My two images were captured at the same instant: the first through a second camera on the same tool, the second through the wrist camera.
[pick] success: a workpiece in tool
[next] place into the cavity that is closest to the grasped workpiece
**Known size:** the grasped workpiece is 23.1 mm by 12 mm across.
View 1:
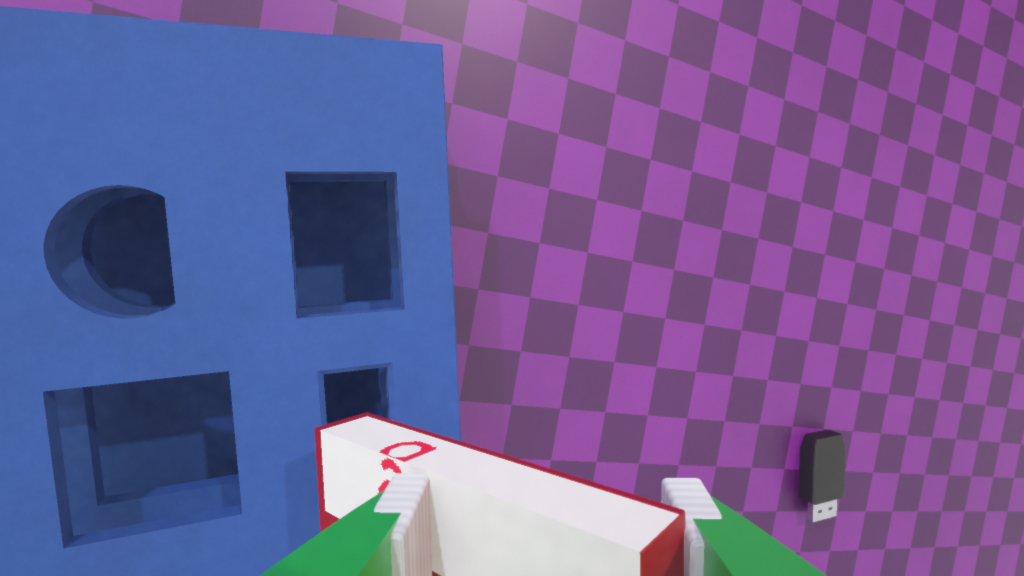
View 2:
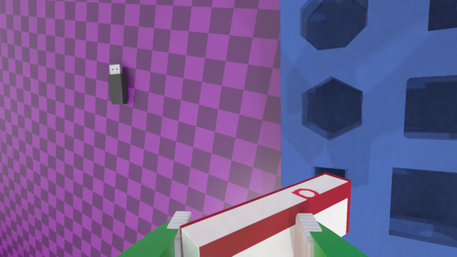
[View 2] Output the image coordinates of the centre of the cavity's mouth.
(328, 193)

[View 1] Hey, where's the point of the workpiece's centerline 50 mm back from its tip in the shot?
(534, 562)

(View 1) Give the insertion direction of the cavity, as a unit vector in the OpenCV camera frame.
[-0.35, -0.09, 0.93]

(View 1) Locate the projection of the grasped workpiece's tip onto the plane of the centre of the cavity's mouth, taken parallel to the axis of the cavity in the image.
(339, 443)

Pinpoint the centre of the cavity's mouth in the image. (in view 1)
(359, 424)

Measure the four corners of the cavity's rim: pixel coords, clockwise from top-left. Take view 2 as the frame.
(313, 167), (345, 170), (343, 219), (313, 214)

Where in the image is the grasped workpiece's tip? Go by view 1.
(344, 474)

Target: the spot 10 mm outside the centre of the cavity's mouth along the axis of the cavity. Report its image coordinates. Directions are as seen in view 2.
(326, 200)

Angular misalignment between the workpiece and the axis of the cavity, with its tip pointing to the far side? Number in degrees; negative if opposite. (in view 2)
-6

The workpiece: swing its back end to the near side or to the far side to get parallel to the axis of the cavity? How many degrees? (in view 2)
Near side, 6°

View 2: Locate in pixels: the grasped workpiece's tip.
(337, 201)

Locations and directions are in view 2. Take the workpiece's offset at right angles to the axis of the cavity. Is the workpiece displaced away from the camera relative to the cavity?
No

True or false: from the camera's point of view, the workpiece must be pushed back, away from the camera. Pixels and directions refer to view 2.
True

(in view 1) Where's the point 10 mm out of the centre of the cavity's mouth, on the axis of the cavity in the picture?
(363, 439)

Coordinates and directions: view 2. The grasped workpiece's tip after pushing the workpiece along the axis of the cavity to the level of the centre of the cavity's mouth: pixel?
(339, 187)

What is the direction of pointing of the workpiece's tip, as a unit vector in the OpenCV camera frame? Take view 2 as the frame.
[0.83, -0.12, 0.55]

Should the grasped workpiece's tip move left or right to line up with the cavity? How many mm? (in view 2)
Left, 4.2 mm

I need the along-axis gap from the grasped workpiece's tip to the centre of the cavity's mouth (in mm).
17.7 mm

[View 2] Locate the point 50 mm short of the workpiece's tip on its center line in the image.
(247, 245)

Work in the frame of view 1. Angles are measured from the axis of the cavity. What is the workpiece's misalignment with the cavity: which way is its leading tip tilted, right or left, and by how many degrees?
Left, 29 degrees

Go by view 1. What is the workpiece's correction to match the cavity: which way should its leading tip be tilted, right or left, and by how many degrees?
Right, 29 degrees
